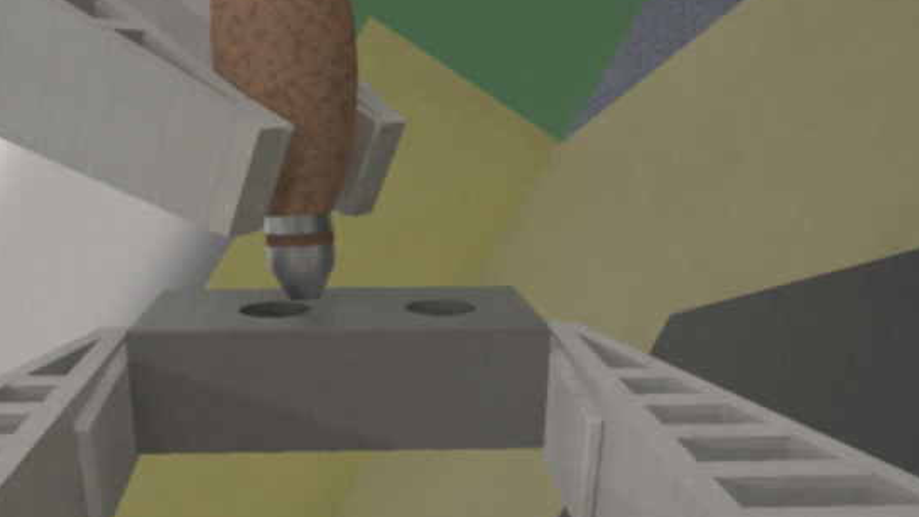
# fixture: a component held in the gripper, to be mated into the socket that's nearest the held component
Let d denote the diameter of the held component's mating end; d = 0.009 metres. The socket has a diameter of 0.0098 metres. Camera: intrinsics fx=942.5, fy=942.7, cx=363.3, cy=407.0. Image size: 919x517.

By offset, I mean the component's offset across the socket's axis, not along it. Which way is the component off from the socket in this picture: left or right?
right

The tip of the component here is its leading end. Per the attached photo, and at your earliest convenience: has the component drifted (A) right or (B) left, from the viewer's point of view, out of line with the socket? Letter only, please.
A

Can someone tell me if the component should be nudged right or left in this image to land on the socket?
It should be nudged left.

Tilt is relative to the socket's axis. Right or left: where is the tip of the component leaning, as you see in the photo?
right
